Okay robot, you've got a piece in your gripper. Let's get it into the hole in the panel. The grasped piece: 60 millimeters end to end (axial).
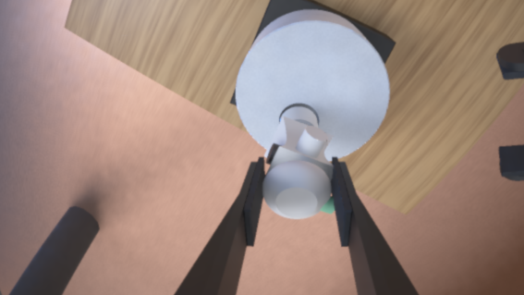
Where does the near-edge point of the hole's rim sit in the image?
(299, 103)
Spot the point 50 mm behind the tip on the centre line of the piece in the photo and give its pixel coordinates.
(297, 185)
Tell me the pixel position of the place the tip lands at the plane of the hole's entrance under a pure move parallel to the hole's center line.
(298, 120)
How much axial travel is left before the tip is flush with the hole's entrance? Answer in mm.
2.8 mm
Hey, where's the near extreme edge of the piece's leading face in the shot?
(298, 106)
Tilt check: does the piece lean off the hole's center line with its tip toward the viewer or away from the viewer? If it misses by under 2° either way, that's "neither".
neither
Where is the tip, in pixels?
(298, 122)
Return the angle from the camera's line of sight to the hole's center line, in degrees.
27.9°
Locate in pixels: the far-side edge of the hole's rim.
(298, 138)
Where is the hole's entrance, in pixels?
(299, 121)
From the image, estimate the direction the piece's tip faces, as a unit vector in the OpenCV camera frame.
[0.05, -0.46, 0.89]
